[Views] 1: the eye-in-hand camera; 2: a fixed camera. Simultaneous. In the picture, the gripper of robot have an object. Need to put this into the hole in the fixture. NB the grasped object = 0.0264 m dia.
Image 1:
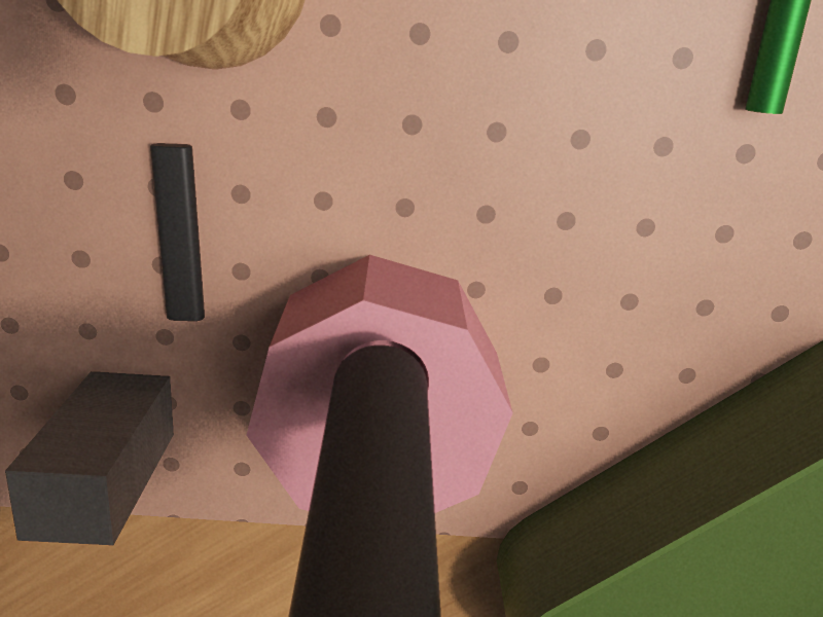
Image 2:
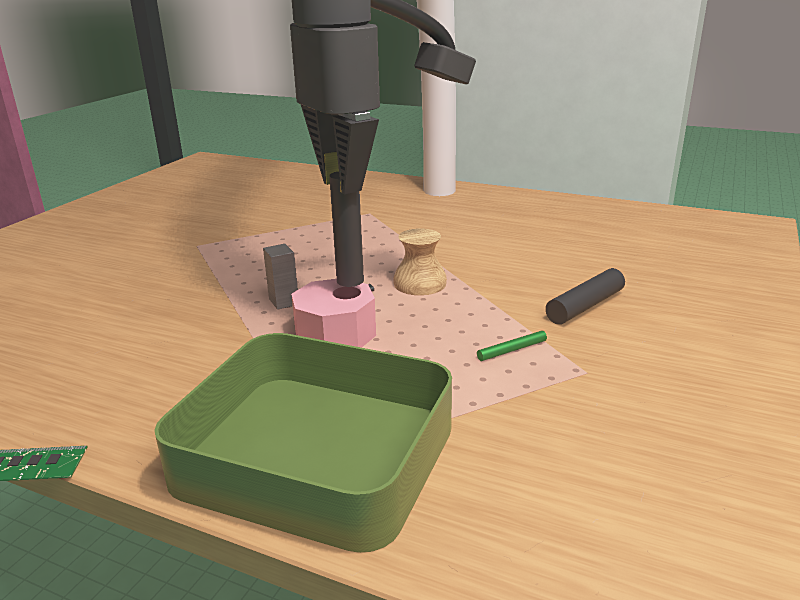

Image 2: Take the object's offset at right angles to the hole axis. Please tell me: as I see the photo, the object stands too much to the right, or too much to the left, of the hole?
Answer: Too much to the right
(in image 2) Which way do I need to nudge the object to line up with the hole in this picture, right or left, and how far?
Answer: Left, 4.1 mm
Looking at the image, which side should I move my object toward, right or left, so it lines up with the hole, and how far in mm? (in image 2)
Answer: Left, 4.1 mm
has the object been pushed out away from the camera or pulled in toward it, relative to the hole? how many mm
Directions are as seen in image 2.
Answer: pushed out away from the camera, 2.3 mm
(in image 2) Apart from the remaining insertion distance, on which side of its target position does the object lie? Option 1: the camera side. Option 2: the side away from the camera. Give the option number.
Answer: 2
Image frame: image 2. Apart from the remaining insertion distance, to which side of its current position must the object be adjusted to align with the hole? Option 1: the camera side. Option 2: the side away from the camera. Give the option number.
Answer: 1
